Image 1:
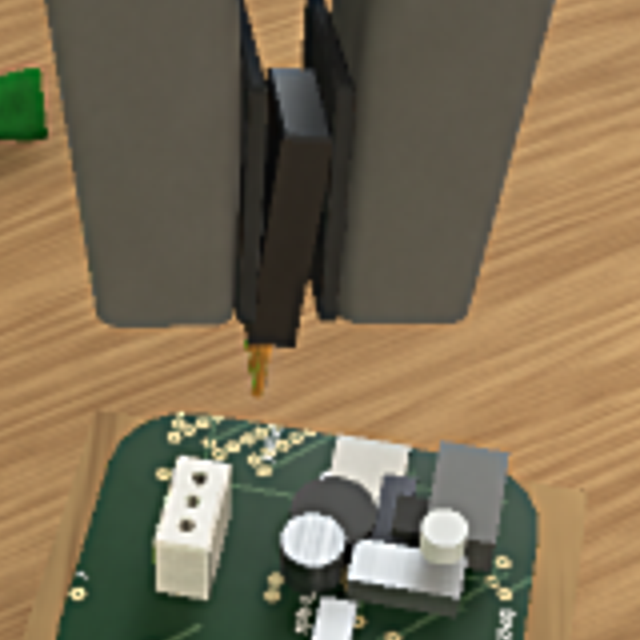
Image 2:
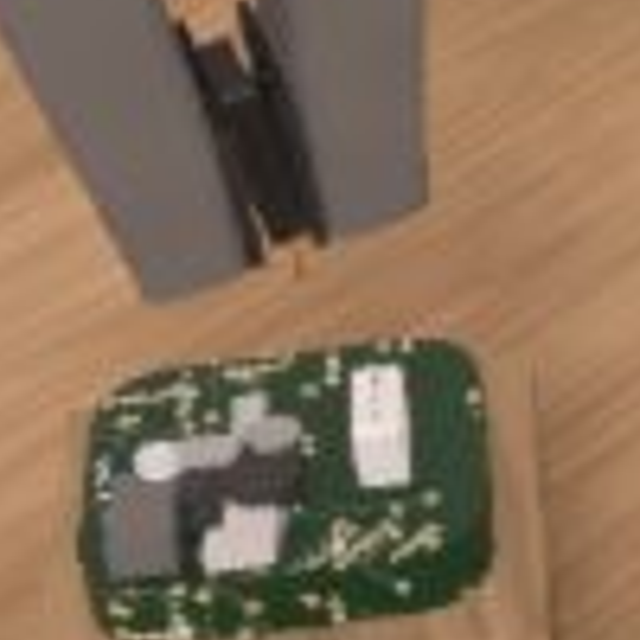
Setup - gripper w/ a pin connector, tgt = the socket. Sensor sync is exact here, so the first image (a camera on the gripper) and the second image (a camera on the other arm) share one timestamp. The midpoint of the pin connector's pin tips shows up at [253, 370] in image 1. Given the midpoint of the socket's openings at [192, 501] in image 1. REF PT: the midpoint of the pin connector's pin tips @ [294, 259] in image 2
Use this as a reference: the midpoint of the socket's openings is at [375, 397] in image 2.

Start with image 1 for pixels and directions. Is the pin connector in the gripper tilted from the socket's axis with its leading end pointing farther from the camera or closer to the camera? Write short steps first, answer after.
Leading end at [253, 370]
20 mm back along its center line: [289, 162]
If it were straight, that would be at [254, 180]
The difference has a component of 21.6 px farther from the camera
At about 9.77 px/mm, that's 21.6 / 9.77 = 2.2 mm
Its top leans asin(2.2 / 20) = 6° that way, so its leading end points closer to the camera
Final answer: Closer
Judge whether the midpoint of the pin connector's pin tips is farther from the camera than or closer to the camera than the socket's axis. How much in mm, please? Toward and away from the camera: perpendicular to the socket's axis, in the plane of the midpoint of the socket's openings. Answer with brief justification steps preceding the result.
Image 1: leading end at [253, 370], socket at [192, 501]
Image 2: leading end at [294, 259], socket at [375, 397]
Let g be the gap along the axis, d the offset away from image 1's camera, and s the offset to the right in image 1
s ≈ 4.9 mm
In image 1 it looks 10.0 mm out along the axis: 0.6 g + 0.8 d - 0.02 s = 10.0
In image 2 it looks 14.4 mm out along the axis: 0.77 g - 0.63 d - 0.06 s = 14.4
Solving: g = 18.2 mm, d = -1.0 mm
Final answer: 1.0 mm closer
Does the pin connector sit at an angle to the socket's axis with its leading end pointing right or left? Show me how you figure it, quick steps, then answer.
Leading end at [253, 370]
20 mm back along its center line: [289, 162]
If it were straight, that would be at [254, 180]
The difference has a component of 36.0 px right
At about 14.41 px/mm, that's 36.0 / 14.41 = 2.5 mm
Its top leans asin(2.5 / 20) = 7° that way, so its leading end points left
Final answer: Left
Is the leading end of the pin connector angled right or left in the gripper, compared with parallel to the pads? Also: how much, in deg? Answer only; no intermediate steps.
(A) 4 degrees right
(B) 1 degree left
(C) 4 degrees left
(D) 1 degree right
C
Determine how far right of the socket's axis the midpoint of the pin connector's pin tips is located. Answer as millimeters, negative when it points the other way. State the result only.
4.9
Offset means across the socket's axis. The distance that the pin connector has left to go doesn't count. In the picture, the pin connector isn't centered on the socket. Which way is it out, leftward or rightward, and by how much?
Rightward, 4.9 mm
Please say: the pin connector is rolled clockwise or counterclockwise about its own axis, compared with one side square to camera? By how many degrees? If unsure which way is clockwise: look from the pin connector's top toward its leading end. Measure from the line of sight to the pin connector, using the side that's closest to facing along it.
13 degrees counterclockwise
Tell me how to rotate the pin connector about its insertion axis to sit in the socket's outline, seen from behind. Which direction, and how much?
Clockwise, 17 degrees
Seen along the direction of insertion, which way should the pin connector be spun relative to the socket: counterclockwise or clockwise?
It should be spun clockwise.
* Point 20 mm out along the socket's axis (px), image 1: [188, 343]
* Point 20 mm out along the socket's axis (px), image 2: [345, 237]
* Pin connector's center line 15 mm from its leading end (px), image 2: [252, 148]
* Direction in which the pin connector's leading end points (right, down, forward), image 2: [0.12, 0.73, 0.67]
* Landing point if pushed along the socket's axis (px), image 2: [323, 403]
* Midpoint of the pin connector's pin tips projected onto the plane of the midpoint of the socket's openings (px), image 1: [251, 511]
